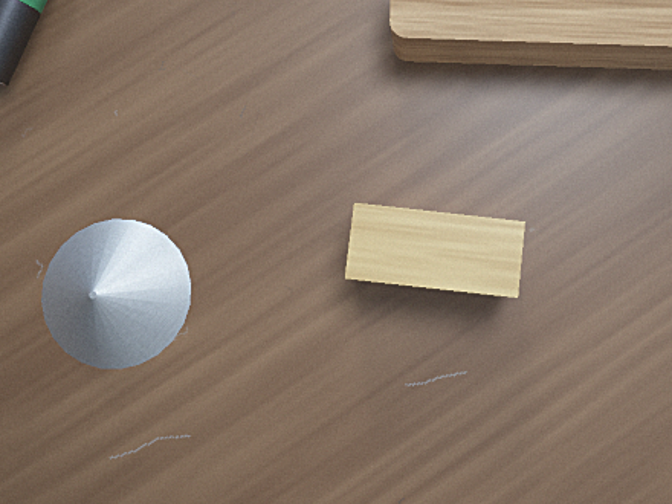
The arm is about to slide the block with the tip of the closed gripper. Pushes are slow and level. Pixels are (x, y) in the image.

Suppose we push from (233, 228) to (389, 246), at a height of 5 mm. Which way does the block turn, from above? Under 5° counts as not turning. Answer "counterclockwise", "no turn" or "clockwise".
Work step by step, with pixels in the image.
In the image, it goes mostly right.
The center of mass is at (434, 251).
The push's line passes through the center of mass.
Pushing right, through the center of mass, slides it with almost no turn.
Answer: no turn
